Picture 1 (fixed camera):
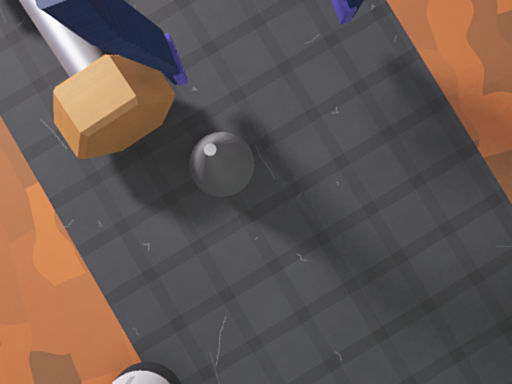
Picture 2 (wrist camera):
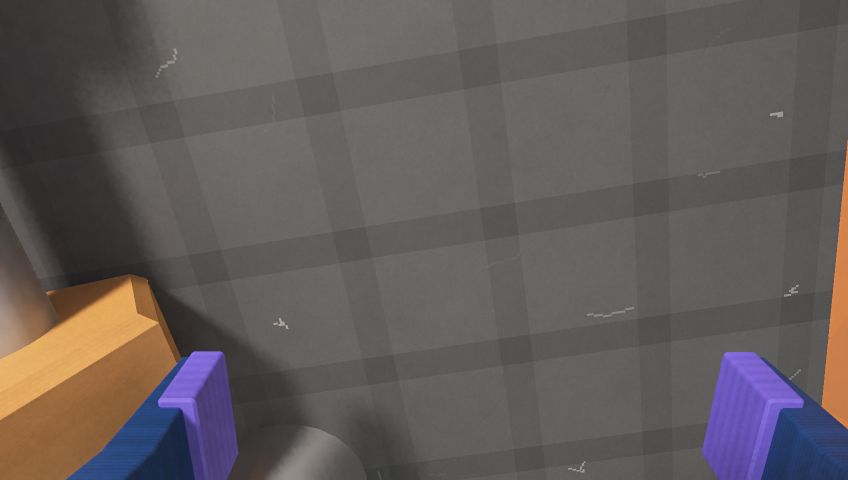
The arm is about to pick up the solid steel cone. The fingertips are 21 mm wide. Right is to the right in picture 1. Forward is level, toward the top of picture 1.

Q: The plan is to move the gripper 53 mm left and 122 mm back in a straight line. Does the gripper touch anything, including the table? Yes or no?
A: Yes
